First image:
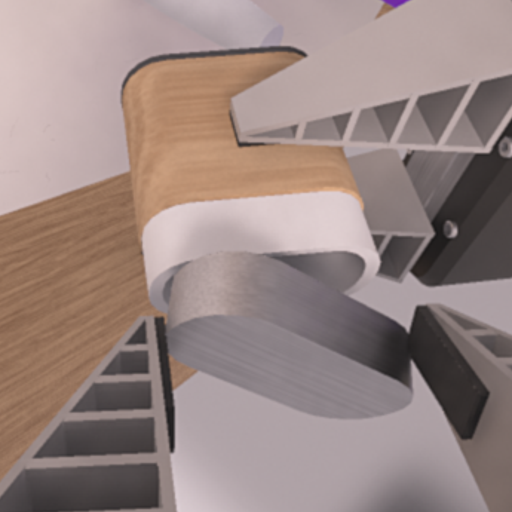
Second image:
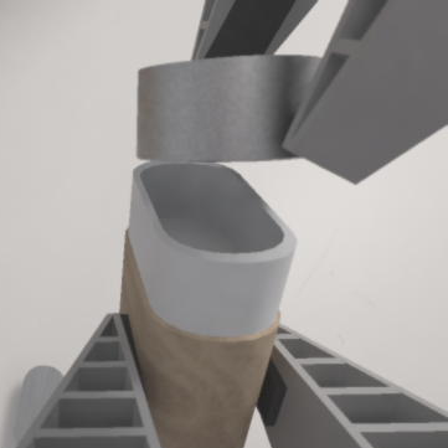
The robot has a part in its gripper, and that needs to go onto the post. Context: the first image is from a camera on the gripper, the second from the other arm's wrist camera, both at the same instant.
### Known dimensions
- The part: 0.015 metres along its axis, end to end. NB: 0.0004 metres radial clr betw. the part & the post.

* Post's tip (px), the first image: (263, 283)
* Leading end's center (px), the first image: (292, 314)
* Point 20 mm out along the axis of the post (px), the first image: (280, 355)
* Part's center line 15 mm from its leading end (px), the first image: (289, 373)
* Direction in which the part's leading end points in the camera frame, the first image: [0.16, -0.86, 0.49]
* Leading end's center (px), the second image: (239, 152)
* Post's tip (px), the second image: (203, 200)
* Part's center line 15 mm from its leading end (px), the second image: (245, 73)
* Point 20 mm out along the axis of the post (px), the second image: (217, 108)
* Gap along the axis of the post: 12 mm
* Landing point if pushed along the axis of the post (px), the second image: (229, 206)
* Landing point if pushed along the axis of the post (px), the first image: (281, 271)

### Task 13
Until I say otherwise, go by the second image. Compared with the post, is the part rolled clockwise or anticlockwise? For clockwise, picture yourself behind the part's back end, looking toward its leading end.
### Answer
Clockwise

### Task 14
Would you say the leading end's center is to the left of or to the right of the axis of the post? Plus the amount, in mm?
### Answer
Right, 6 mm

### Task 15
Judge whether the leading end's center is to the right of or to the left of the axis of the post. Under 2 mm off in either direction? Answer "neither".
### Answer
Right

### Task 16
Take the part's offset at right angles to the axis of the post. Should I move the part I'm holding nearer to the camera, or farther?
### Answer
I should move it farther.

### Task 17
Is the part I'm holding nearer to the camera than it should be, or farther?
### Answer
It's nearer than it should be.

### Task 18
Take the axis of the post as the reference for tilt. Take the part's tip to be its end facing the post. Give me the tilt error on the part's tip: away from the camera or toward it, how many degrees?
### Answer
Toward the camera, 13.8°

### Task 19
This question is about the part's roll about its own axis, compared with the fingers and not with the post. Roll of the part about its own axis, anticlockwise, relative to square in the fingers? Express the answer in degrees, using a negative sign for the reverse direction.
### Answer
-31.3
